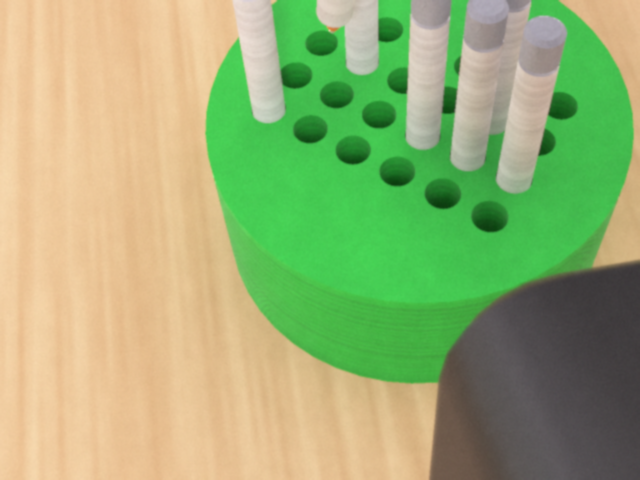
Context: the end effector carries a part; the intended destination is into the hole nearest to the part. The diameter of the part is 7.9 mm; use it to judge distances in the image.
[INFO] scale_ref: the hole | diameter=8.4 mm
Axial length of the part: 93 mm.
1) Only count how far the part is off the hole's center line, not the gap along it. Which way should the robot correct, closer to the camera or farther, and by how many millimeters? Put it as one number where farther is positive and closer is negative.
-0.8 mm
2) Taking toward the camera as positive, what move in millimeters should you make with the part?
0.8 mm
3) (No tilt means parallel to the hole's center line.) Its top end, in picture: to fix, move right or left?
left
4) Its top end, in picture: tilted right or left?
right
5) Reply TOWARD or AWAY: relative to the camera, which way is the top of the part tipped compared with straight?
TOWARD
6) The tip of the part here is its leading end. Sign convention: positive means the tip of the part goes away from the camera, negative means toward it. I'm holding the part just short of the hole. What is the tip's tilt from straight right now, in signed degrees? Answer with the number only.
15
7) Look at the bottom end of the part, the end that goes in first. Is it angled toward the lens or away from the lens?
away
